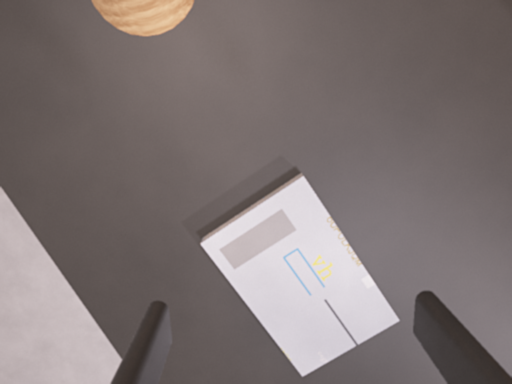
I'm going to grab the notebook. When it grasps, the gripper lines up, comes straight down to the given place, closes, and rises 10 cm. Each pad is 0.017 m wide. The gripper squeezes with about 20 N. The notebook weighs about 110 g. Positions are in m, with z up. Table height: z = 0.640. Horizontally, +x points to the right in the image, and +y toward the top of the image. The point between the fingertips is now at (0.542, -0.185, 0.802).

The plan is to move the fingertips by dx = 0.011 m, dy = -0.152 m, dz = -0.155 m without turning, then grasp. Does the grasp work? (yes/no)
no

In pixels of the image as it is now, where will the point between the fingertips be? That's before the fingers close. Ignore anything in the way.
(282, 376)

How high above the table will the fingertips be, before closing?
0.007 m
